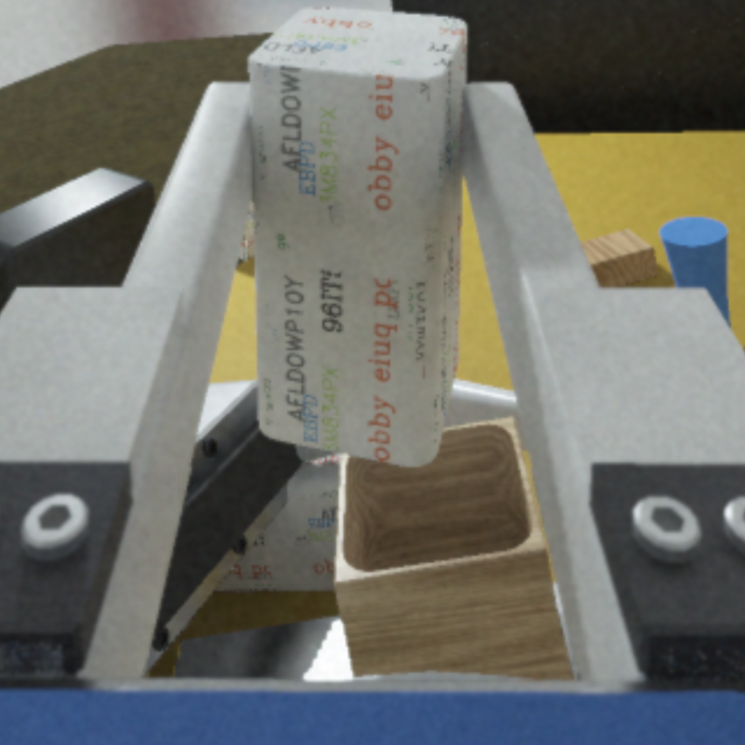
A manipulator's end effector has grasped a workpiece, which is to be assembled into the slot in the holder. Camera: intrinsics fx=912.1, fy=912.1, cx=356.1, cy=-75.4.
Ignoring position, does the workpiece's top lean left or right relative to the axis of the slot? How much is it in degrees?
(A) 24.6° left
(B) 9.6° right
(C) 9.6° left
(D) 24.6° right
B

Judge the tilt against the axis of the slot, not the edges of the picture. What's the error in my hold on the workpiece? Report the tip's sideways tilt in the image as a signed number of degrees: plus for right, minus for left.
-9.6°

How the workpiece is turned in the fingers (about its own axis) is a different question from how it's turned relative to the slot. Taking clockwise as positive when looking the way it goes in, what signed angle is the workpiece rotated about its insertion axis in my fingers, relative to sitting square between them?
14.5°

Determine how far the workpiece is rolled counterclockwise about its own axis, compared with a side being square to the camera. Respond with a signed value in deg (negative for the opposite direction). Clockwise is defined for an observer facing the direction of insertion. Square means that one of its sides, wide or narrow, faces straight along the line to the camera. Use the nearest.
-14.3

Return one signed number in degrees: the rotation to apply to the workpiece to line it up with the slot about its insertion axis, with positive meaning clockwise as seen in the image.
-14.5

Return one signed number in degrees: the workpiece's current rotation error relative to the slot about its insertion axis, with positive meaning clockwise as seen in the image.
14.5

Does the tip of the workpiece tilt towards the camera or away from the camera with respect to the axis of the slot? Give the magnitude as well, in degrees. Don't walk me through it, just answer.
Away, 8.2°

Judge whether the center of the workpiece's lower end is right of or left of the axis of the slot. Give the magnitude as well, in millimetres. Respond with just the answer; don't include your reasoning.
Left, 11.2 mm

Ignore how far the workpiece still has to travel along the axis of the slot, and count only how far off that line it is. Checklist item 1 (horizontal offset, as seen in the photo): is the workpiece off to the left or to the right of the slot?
Left

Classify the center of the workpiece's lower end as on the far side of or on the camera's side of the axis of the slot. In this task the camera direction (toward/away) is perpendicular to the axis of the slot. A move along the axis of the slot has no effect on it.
Camera's side
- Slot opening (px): [432, 491]
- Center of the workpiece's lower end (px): [363, 390]
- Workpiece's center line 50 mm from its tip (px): [363, 183]
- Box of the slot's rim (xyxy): [341, 420, 538, 576]
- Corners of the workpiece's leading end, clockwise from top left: [308, 324], [459, 350], [431, 471], [253, 435]
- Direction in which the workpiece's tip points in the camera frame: [0.00, 0.98, 0.21]

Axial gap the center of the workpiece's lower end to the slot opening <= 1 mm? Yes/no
No
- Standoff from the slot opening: 29.3 mm
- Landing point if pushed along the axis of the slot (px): [386, 512]
